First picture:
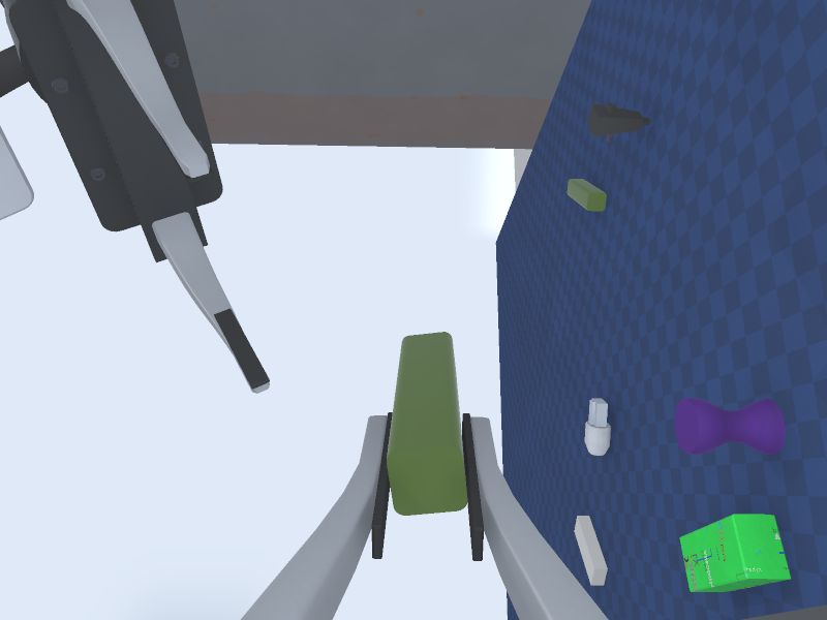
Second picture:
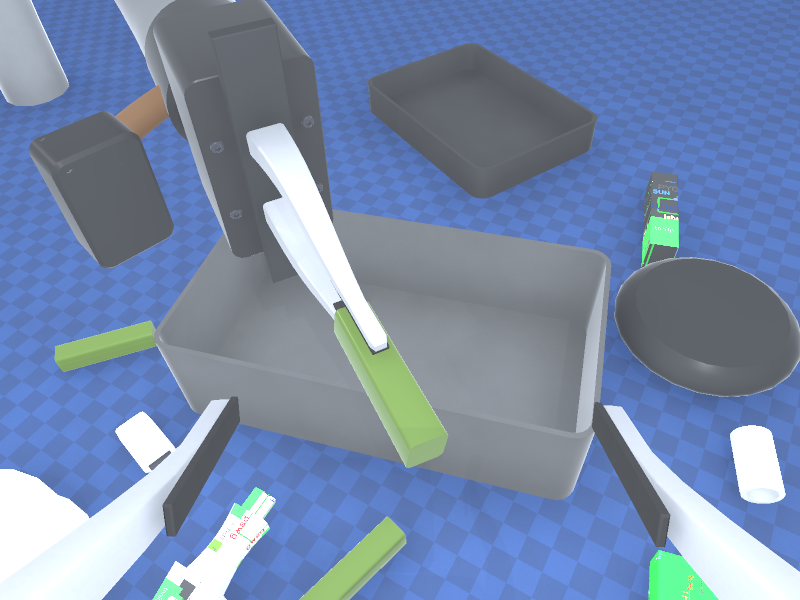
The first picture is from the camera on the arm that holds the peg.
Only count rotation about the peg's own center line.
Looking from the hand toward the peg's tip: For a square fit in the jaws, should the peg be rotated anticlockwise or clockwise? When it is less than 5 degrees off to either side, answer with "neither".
clockwise
